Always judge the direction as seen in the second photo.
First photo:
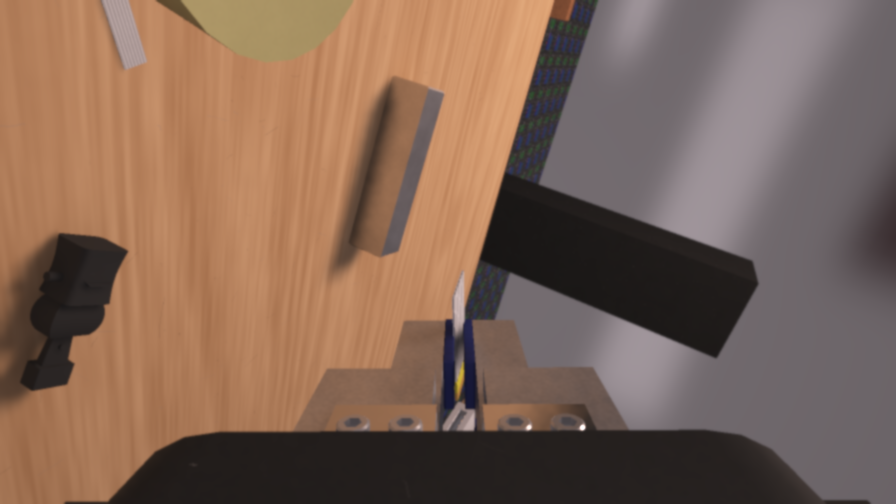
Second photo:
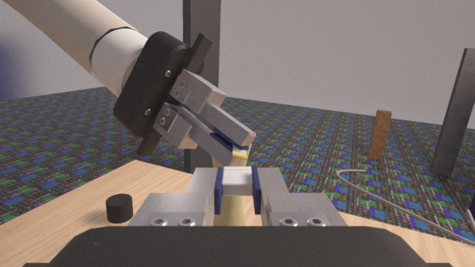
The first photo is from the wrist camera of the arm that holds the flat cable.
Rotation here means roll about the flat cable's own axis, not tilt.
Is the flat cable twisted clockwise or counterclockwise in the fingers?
counterclockwise
